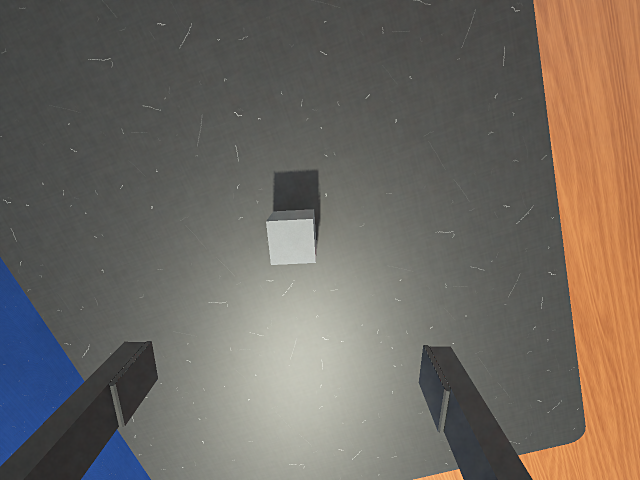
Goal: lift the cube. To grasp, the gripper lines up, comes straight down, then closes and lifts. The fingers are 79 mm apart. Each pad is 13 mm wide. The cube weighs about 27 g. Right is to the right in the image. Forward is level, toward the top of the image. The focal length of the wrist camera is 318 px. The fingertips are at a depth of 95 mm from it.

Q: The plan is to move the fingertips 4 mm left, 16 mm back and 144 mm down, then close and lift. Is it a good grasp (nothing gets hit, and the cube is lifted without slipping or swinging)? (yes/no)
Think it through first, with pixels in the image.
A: Open fingertips: [251, 250] and [356, 251]
Their height above the table: 11 mm
Way in: clear.
The fingers overlap it by 20 mm from their tips.
Width at the pads: 31 mm
Once gripped, the pads press on it head-on.
Weight: about 27 g
Center of mass: [293, 235], 13 mm horizontally from the middle of where it's gripped
The pads can hold that.
Answer: yes
